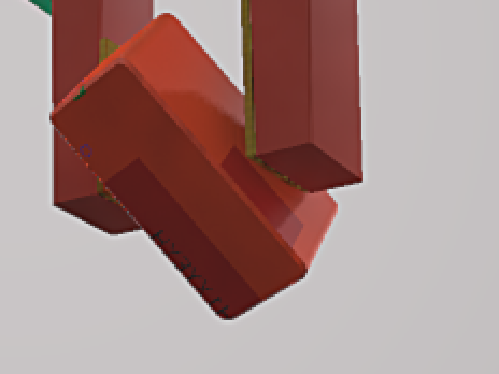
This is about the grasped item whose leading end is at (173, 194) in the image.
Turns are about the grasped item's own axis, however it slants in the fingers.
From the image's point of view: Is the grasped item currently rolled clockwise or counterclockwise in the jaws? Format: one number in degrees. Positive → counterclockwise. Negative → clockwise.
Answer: 18.7
